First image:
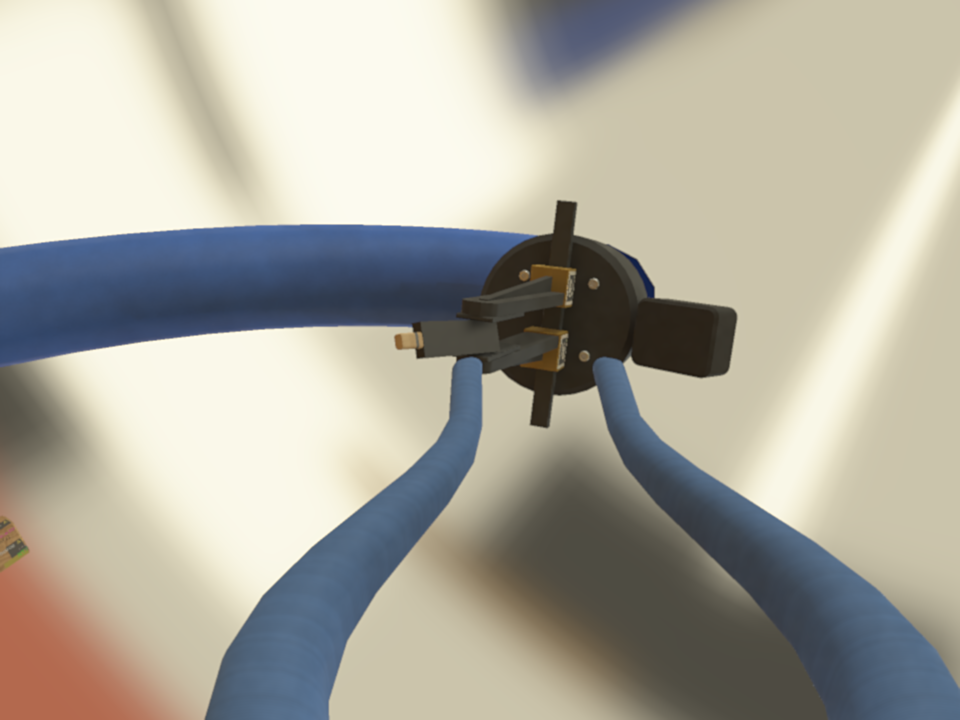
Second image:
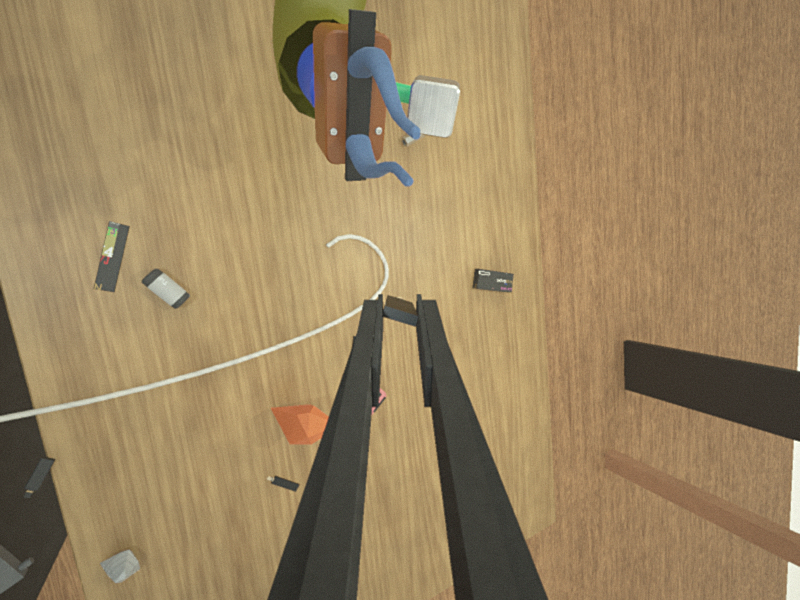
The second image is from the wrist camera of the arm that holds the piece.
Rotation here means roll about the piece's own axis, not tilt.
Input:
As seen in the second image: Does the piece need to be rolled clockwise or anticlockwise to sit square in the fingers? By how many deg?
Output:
anticlockwise, 17 degrees
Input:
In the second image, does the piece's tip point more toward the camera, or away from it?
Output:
away
